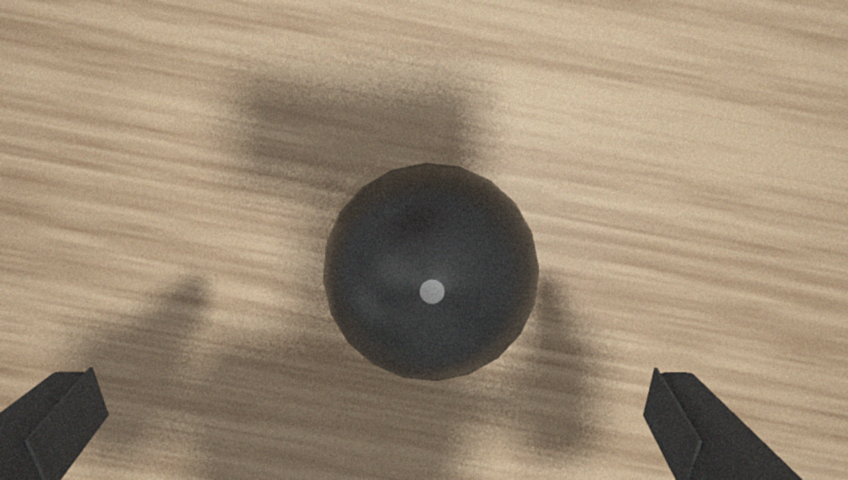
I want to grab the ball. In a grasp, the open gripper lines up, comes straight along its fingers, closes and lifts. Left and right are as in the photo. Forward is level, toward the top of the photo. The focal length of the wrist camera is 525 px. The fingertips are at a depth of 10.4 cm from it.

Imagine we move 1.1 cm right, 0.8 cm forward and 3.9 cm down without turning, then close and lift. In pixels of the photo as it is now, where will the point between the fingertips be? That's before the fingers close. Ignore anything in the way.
[430, 306]

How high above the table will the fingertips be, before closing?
5.2 cm

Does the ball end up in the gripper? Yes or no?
No
